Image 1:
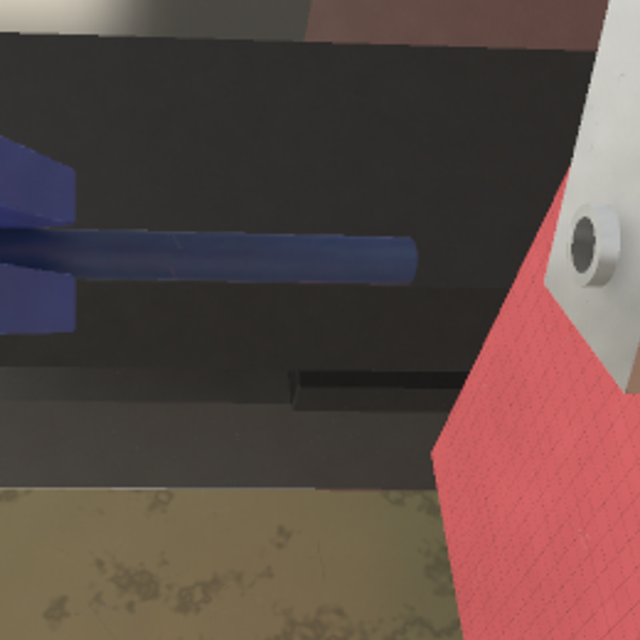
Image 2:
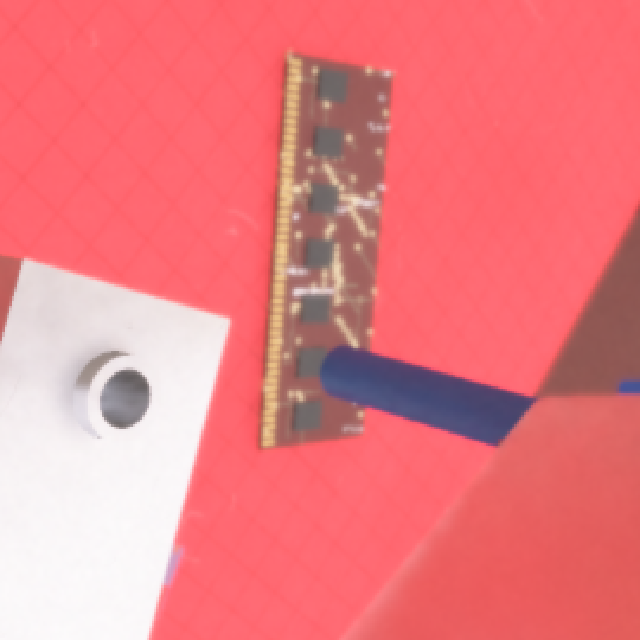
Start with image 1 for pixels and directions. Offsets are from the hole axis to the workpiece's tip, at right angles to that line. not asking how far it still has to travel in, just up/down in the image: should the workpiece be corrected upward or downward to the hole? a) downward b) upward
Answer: b

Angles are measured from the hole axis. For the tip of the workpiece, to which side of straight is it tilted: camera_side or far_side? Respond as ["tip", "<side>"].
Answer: ["tip", "far_side"]

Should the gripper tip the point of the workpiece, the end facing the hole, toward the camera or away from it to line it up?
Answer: Toward the camera

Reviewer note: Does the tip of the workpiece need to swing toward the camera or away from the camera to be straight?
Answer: The tip needs to swing 7° toward the camera.

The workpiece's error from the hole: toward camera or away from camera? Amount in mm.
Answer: Away from camera, 17 mm.
